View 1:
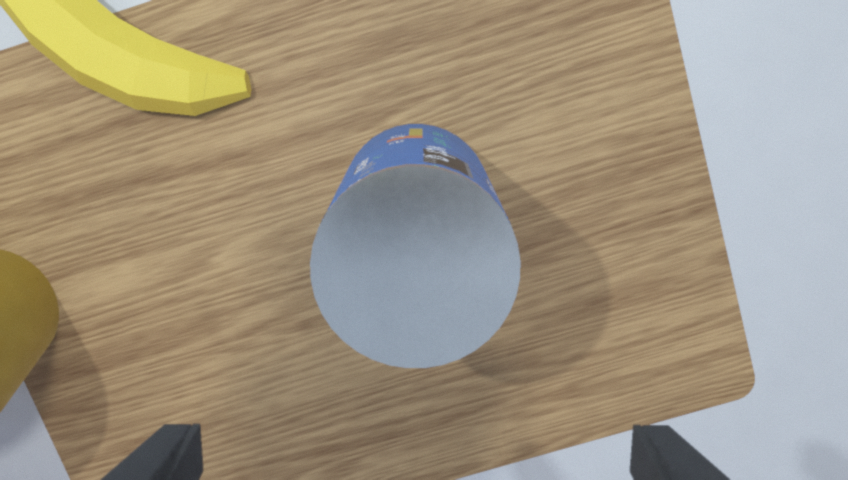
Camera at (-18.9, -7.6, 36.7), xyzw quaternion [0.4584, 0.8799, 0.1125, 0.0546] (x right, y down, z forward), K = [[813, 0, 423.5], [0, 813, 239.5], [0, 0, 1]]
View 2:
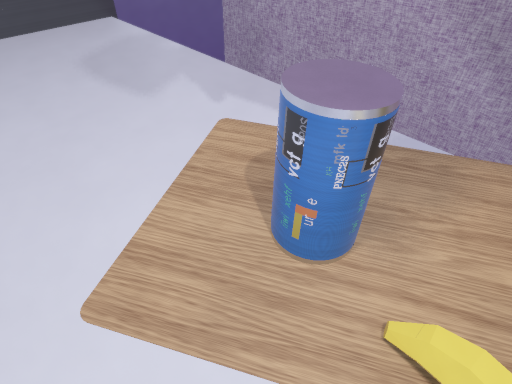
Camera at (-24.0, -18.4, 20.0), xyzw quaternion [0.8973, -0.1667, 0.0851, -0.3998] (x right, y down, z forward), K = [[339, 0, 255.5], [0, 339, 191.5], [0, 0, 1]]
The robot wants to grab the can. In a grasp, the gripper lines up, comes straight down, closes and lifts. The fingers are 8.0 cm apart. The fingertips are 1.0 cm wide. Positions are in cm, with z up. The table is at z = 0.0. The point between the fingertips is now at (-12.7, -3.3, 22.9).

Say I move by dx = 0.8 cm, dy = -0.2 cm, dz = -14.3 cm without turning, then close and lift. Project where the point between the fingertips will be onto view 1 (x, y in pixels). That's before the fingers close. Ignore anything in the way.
(400, 264)

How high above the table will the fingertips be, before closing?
8.6 cm

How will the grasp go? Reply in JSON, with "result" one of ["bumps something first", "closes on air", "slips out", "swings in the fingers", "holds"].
{"result": "holds"}
